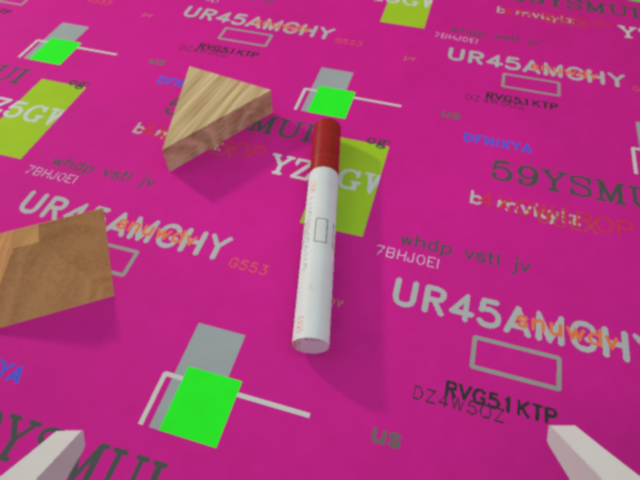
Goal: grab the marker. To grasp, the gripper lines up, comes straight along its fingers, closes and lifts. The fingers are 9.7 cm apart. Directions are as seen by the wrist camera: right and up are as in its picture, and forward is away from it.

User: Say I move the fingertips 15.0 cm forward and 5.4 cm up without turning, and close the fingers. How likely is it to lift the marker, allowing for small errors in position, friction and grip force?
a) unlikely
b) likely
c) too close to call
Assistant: c

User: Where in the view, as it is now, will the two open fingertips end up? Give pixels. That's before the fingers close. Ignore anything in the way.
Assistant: (224, 214) and (414, 212)

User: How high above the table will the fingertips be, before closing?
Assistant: 1.1 cm

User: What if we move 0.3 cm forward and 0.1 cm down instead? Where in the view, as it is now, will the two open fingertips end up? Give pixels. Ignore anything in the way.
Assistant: (91, 435) and (541, 431)

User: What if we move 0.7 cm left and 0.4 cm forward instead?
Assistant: (58, 431) and (505, 426)
